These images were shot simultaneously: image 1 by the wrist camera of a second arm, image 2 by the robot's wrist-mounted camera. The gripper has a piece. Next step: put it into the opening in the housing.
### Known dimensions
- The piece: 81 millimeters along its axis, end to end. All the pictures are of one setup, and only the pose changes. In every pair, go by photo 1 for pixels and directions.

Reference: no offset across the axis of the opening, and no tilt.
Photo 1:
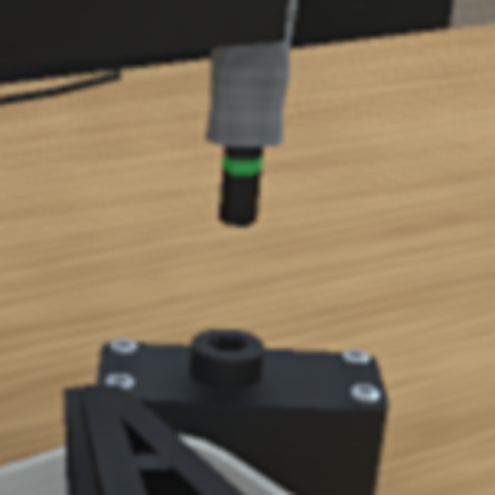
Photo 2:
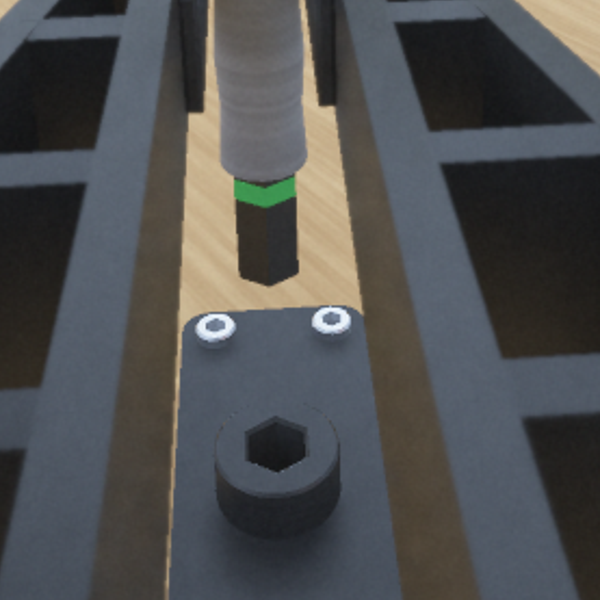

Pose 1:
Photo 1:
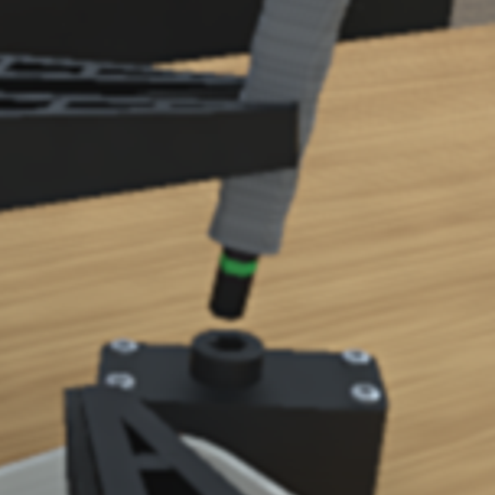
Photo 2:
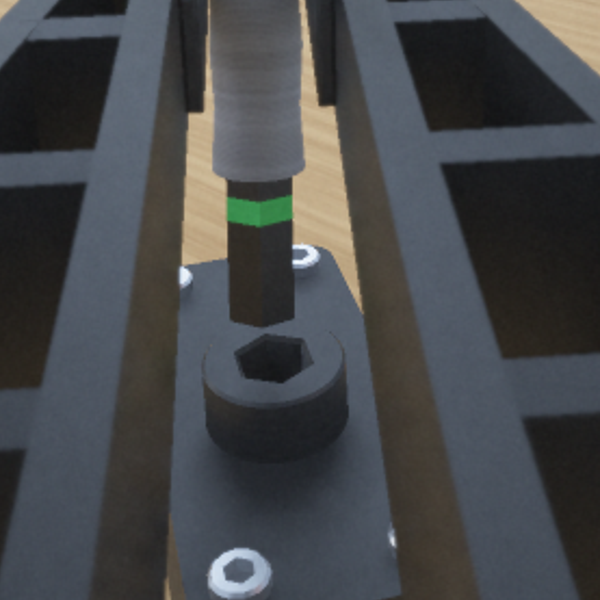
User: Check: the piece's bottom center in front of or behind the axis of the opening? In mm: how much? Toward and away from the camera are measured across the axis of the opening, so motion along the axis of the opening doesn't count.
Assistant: 1.1 mm behind
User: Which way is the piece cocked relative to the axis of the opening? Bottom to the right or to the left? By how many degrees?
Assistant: 8.8° left
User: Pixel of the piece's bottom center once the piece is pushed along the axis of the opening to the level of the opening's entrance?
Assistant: (223, 340)
